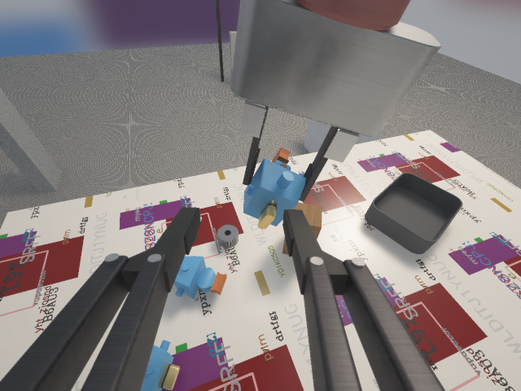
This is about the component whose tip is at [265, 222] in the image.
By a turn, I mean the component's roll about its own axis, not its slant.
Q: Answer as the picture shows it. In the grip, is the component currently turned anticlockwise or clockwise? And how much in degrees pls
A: clockwise, 11°
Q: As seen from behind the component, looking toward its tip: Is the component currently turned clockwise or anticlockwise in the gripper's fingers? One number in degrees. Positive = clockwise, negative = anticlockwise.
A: -11
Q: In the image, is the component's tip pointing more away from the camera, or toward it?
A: toward
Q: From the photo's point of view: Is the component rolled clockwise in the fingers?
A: yes
